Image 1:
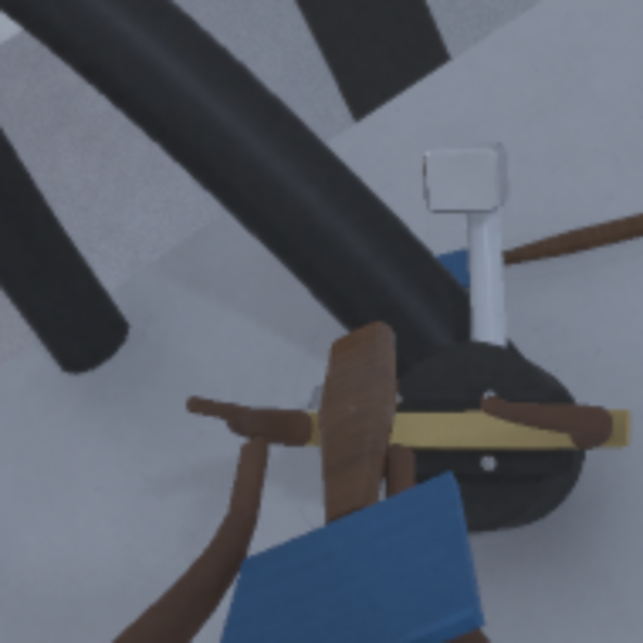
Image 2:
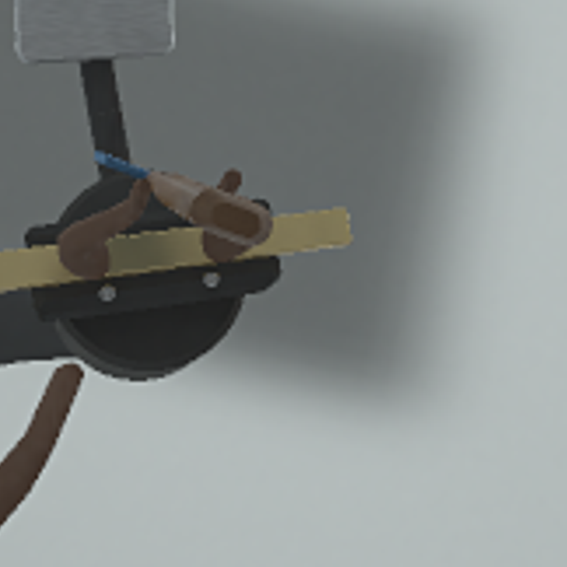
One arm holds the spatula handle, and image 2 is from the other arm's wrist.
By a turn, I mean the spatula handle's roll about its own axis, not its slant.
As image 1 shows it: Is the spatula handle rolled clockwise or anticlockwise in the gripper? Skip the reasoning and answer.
Anticlockwise
